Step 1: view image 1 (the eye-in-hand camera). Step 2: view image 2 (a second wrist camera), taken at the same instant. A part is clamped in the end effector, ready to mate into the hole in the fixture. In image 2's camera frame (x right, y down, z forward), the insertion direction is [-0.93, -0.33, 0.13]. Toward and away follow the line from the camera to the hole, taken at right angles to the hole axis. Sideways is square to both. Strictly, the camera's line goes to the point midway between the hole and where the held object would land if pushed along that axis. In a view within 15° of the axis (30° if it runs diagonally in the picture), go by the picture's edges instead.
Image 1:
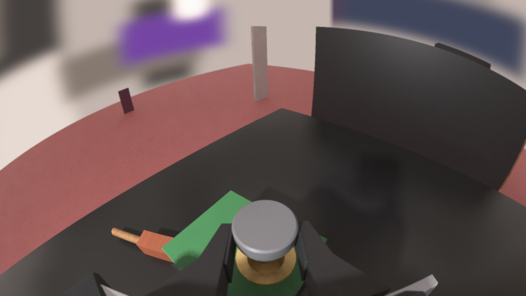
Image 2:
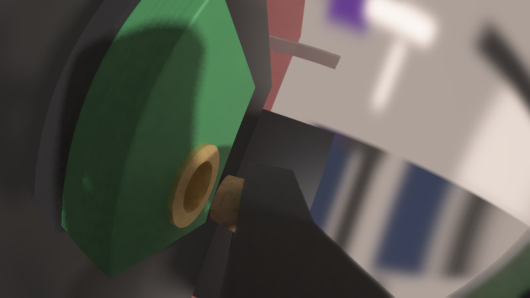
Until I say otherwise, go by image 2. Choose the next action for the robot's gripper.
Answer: It's lined up and straight, so slide it straight in.
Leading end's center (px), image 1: (265, 249)
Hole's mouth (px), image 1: (265, 256)
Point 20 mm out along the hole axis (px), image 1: (265, 241)
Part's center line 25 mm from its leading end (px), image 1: (264, 225)
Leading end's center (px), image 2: (221, 197)
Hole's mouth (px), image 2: (198, 187)
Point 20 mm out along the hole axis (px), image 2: (244, 207)
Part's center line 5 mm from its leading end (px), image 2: (232, 202)
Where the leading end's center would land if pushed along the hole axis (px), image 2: (199, 187)
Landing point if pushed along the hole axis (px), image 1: (265, 256)
